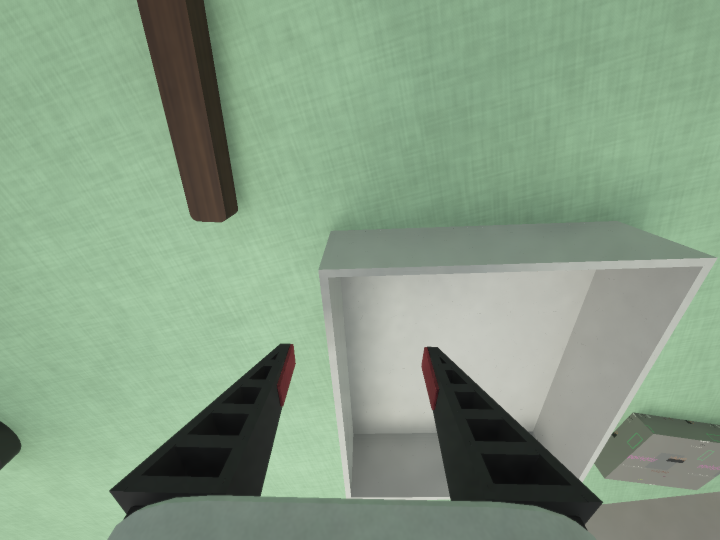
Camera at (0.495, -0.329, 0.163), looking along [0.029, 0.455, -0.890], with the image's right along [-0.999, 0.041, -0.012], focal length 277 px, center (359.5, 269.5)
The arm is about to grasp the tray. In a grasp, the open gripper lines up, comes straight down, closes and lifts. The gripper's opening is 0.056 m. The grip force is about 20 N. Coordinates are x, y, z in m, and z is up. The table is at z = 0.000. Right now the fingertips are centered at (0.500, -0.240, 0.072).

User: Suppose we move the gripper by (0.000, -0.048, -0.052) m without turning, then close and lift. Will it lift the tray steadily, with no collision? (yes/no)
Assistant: no

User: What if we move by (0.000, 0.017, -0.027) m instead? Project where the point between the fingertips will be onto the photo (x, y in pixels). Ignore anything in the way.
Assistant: (360, 343)

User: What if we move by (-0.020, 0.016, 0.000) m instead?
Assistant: (404, 380)
